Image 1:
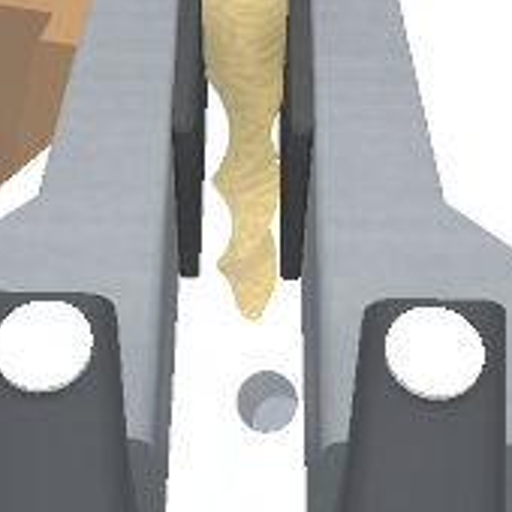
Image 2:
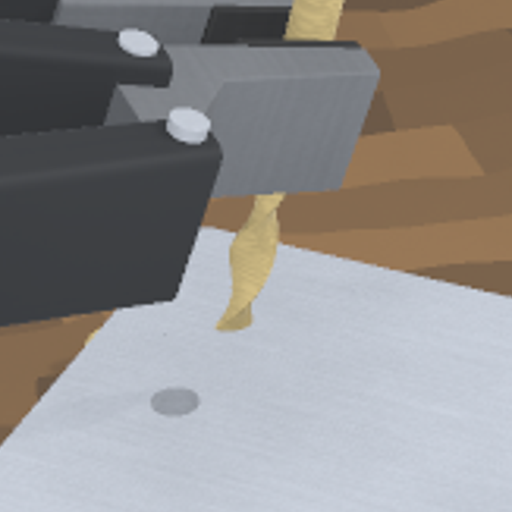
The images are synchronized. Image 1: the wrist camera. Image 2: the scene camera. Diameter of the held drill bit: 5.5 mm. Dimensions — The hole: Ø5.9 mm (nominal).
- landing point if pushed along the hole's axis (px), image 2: [236, 378]
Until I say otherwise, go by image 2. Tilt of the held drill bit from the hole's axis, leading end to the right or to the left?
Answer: left
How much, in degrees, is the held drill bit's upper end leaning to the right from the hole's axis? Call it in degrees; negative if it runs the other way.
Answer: 15
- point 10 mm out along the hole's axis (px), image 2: [170, 332]
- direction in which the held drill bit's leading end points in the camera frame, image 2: [-0.20, 0.84, 0.50]
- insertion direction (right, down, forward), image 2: [0.05, 0.86, 0.51]
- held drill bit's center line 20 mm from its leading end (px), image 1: [245, 178]
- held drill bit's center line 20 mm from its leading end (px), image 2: [270, 186]
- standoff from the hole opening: 7.9 mm
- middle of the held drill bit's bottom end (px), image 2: [233, 324]
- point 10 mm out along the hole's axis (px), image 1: [257, 384]
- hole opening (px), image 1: [267, 401]
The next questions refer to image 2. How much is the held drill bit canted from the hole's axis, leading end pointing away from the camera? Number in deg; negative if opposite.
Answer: 0
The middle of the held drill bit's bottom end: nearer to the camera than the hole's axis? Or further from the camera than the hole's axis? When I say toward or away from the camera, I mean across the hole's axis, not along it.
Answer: further
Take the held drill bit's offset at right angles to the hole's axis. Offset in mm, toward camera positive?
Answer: -4.1 mm
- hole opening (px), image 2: [175, 401]
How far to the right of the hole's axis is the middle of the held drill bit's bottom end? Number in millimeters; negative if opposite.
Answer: 7.5
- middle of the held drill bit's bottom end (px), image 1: [246, 294]
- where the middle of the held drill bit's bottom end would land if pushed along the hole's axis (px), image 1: [254, 313]
